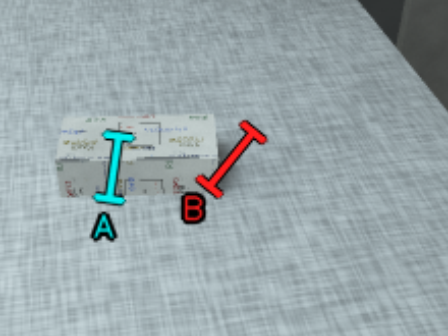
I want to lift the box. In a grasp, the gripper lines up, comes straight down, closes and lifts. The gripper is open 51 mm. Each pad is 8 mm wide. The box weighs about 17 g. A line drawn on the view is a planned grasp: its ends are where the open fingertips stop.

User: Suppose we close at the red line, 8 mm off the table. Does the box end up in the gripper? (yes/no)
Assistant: no
